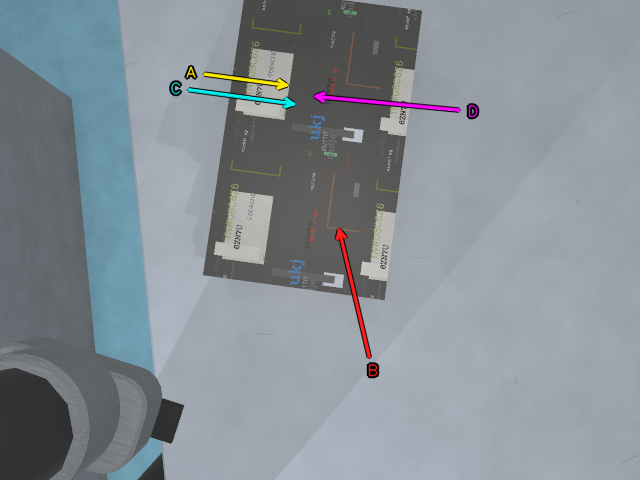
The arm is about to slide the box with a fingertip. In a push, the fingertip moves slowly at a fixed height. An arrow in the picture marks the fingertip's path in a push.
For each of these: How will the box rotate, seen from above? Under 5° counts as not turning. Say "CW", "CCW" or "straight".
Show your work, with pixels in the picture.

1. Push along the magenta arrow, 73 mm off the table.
Center of mass: [314, 155]
Path: [458, 110] to [315, 96]
Looking along the push, its line passes 38 mm right of the center of mass.
Pushing on the right turns it counterclockwise.
Answer: CCW
